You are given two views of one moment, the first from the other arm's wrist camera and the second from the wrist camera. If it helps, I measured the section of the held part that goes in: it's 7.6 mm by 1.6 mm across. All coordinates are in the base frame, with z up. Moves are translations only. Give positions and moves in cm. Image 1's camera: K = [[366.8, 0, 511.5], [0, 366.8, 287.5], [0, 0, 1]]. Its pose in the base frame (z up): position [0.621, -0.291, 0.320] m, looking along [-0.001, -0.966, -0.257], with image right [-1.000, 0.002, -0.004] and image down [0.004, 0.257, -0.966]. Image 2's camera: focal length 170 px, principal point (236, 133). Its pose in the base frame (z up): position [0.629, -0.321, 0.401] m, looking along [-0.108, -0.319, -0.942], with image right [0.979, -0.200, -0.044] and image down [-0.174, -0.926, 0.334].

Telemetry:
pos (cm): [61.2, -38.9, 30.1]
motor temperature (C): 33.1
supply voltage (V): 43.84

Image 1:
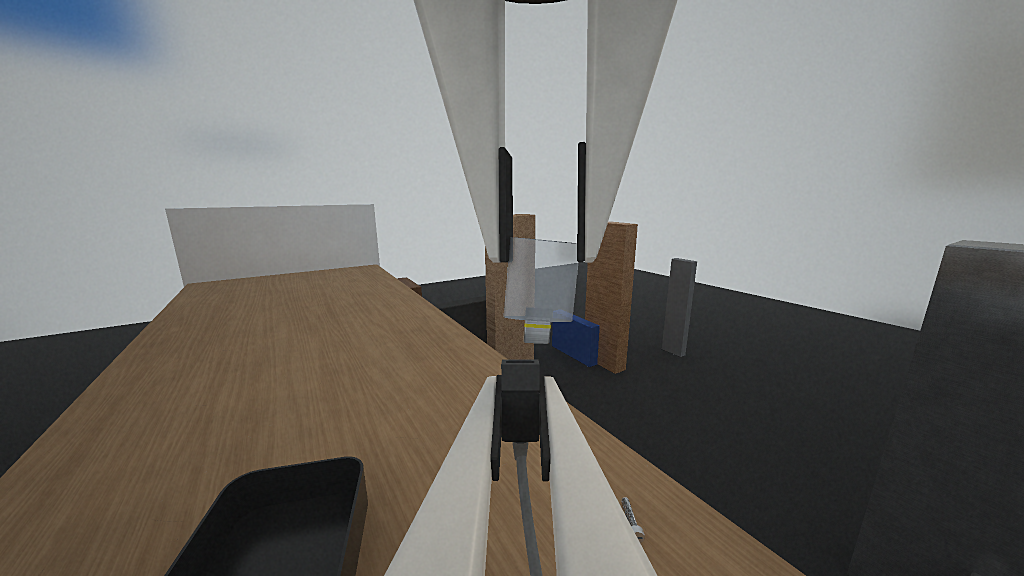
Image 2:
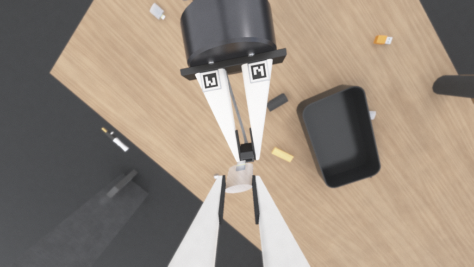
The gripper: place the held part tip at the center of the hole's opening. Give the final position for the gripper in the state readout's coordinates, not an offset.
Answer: [61.6, -39.3, 29.3]
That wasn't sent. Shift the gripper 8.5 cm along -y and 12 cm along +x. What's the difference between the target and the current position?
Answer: [12.0, -8.5, 0.0]
